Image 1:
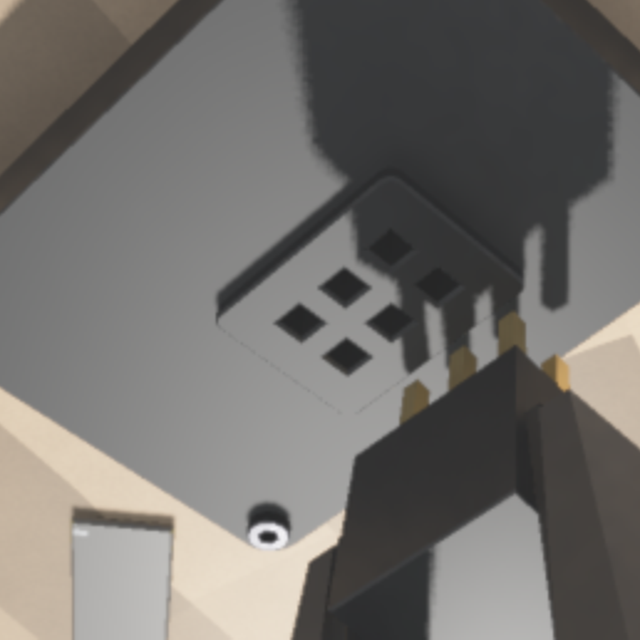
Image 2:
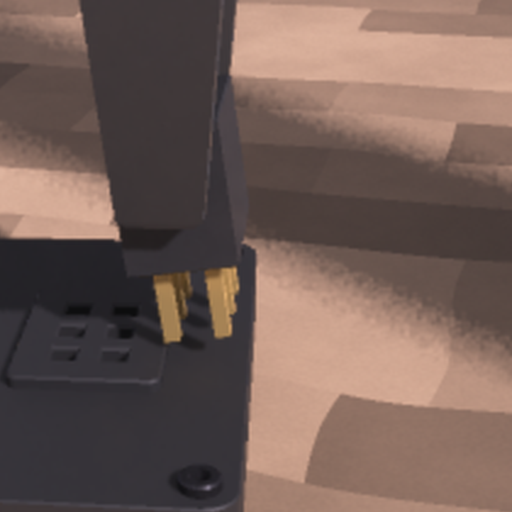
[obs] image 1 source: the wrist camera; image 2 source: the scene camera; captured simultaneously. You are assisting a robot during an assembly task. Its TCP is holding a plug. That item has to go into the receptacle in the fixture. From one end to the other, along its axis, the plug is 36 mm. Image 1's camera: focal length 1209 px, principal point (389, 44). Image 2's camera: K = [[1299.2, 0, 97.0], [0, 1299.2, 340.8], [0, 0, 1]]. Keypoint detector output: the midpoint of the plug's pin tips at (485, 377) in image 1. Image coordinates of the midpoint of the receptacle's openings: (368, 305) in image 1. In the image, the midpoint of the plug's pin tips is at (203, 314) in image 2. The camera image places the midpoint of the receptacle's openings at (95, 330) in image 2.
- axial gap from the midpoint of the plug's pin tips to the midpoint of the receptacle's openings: 2.0 mm
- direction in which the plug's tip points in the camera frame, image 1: [0.10, -0.38, 0.92]

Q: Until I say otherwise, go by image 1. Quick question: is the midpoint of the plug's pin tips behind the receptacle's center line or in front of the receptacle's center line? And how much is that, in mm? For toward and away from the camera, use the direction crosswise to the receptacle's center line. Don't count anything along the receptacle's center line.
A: 10.5 mm behind

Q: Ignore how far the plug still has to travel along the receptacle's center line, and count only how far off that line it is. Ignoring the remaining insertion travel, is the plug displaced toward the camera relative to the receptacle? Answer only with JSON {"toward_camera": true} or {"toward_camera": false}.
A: {"toward_camera": false}

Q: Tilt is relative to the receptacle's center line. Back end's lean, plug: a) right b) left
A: b

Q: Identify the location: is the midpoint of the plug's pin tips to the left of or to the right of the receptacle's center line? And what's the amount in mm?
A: 14.2 mm right

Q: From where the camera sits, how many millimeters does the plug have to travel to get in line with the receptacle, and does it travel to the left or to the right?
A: 14.2 mm, to the left
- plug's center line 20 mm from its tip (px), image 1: (480, 491)
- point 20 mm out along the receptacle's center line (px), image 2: (90, 216)
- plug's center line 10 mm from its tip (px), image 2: (193, 257)
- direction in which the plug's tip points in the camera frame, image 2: [0.18, 0.89, 0.42]
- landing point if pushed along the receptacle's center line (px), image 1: (484, 365)
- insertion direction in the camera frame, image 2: [0.04, 0.89, 0.46]
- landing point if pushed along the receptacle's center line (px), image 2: (203, 324)

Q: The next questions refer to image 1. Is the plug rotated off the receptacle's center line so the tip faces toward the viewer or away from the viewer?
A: away

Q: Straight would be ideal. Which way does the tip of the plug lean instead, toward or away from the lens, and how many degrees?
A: Away from the lens, 7°
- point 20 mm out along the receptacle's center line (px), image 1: (364, 430)
